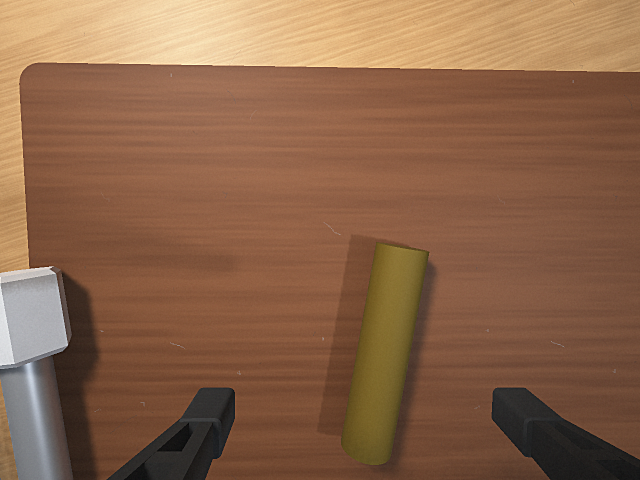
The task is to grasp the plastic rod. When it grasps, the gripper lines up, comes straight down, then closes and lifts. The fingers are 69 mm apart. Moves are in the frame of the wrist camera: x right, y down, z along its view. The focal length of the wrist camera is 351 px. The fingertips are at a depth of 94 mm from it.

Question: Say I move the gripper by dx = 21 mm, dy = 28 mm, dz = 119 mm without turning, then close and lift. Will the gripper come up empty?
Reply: No.

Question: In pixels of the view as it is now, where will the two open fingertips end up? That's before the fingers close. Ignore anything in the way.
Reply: (317, 357) and (430, 357)

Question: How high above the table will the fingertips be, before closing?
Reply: 16 mm
